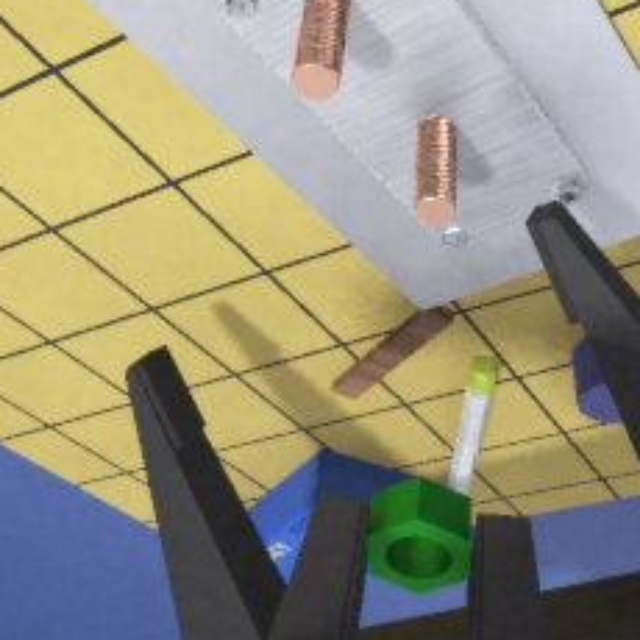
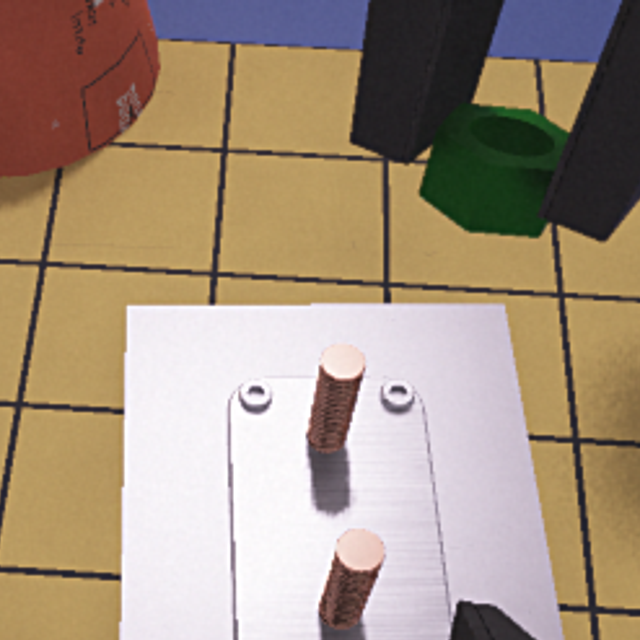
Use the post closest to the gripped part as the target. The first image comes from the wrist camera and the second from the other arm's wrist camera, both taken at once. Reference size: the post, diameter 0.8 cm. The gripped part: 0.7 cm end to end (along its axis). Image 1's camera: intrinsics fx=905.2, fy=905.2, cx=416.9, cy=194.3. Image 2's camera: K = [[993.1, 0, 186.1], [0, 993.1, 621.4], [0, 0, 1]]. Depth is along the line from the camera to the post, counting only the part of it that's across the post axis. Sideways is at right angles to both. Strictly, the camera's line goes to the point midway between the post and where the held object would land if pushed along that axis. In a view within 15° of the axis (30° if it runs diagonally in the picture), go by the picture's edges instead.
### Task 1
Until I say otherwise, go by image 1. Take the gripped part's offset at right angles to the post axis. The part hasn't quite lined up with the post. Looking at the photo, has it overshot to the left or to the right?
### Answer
It has overshot to the left.

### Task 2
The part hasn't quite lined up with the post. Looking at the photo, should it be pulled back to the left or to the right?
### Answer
It should be pulled back to the right.

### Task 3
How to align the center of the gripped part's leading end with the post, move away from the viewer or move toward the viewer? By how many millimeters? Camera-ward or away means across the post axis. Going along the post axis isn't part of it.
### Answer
Away, 8.5 mm

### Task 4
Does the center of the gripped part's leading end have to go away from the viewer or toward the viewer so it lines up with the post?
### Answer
Away

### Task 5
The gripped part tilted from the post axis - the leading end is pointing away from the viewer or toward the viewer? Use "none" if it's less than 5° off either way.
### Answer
Away

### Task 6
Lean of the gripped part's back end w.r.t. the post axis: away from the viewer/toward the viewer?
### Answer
Toward
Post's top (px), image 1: (434, 212)
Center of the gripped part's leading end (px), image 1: (422, 513)
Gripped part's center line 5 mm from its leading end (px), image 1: (419, 545)
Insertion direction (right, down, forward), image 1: [0.02, -0.74, 0.67]
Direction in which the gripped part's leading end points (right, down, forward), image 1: [0.08, -0.52, 0.85]
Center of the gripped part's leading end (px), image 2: (488, 203)
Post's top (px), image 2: (360, 549)
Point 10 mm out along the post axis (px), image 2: (371, 516)
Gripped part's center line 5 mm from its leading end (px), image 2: (505, 154)
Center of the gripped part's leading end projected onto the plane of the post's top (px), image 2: (380, 505)
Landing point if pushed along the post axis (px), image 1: (429, 179)
